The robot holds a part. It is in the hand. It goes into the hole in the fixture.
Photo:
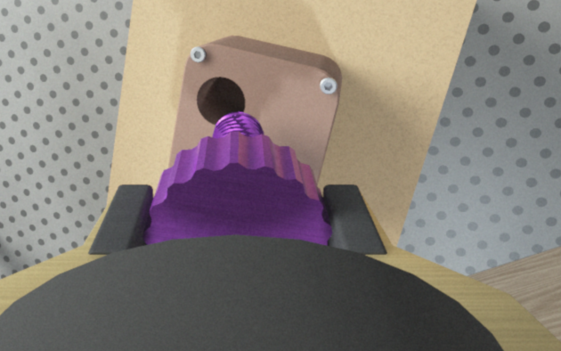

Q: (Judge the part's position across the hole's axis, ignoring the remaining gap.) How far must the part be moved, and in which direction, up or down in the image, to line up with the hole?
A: 9.8 mm up
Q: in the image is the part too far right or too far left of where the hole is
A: too far right
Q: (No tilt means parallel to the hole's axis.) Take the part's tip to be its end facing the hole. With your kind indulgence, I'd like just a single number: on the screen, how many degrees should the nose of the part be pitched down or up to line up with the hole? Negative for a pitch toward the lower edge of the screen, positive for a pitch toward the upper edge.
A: -8°
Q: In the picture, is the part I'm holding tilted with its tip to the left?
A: Yes
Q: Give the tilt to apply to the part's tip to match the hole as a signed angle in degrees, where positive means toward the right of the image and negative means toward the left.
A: +14°
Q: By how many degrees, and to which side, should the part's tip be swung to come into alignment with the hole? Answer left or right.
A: 14 degrees, right
